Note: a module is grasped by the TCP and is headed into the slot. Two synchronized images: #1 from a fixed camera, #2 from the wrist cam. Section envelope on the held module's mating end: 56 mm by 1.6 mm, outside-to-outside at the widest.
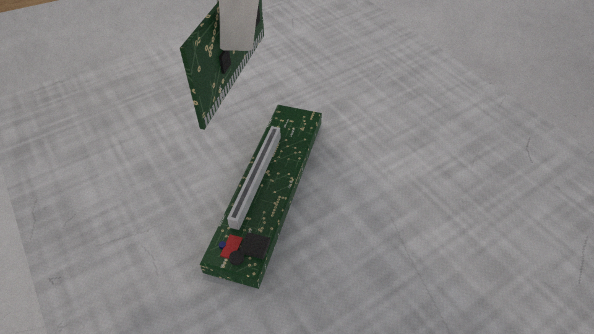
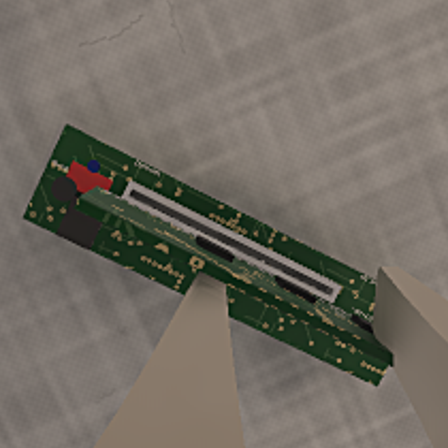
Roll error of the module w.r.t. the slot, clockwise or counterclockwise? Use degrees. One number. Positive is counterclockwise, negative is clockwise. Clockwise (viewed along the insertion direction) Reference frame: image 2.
-1
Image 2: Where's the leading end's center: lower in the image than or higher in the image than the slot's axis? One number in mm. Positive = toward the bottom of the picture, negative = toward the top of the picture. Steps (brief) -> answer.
Leading end at (246, 266), slot at (234, 244)
Gap along the axis ≈ 57.7 mm
Pushed straight in, it lands at (217, 232)
Its miss has a component of 12.2 px toward the top of the picture
Scale that way ≈ 4.04 px/mm
Offset = 12.2 / 4.04 = 3.0 mm
=> -3.0
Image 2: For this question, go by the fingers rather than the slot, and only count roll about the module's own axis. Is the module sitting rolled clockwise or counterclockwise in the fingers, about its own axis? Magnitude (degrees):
26° clockwise
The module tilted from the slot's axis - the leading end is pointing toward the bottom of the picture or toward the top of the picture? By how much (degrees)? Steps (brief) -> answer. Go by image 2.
Leading end at (246, 266)
30 mm back along its center line: (274, 301)
If it were straight, that would be at (274, 300)
The difference has a component of 0.7 px toward the bottom of the picture
At about 7.54 px/mm, that's 0.7 / 7.54 = 0.1 mm
Its tail end leans asin(0.1 / 30) = 0° that way
=> 0°
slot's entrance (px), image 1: (255, 169)
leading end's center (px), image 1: (235, 77)
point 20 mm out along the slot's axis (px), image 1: (252, 140)
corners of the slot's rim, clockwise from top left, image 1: (272, 128), (276, 129), (235, 217), (231, 216)
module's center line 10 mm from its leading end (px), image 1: (232, 54)
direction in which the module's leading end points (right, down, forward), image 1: [0.01, 0.65, 0.76]
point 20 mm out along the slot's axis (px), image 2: (244, 254)
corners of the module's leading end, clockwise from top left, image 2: (102, 188), (383, 331), (379, 338), (97, 196)
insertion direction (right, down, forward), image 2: [-0.11, -0.19, 0.98]
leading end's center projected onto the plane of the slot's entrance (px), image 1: (250, 177)
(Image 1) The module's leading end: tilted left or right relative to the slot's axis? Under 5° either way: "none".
none
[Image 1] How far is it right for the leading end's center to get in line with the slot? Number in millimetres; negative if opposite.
3.0
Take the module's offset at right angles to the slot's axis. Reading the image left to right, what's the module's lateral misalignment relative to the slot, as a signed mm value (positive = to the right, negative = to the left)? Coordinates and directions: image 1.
-3.0 mm
